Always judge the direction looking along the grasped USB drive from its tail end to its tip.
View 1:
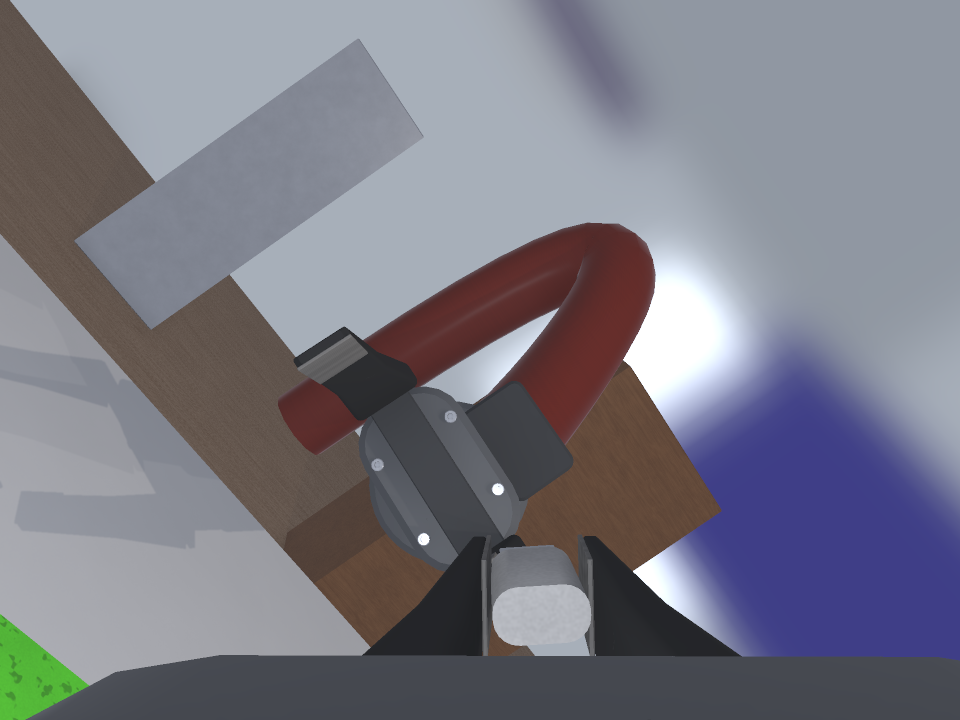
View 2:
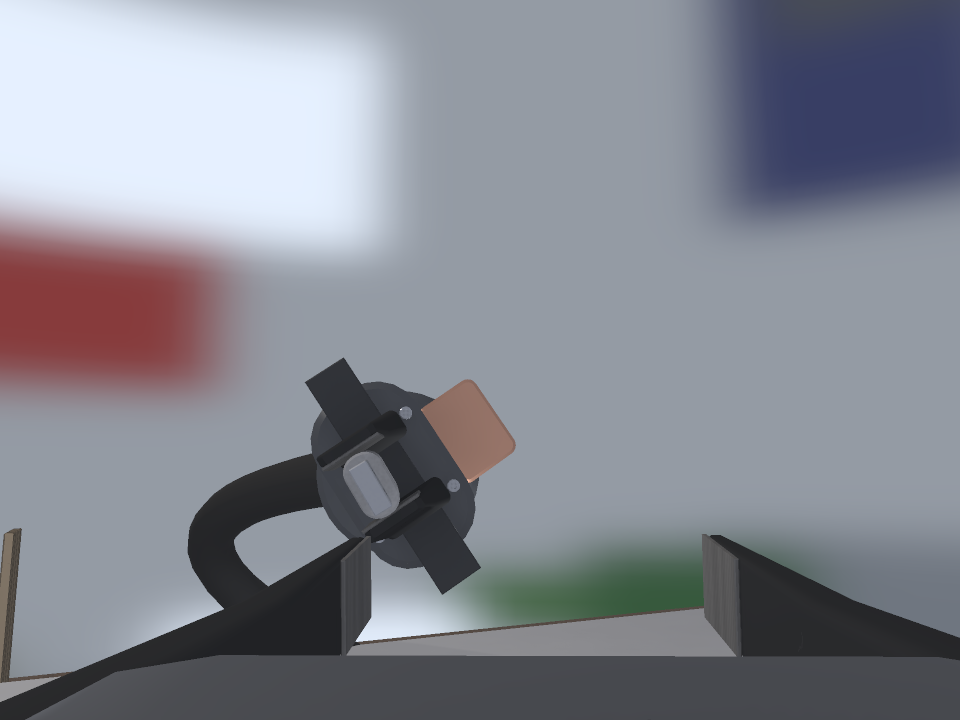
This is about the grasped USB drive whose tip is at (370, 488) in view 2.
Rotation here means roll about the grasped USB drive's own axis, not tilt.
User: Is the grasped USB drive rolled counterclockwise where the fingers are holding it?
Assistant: Yes
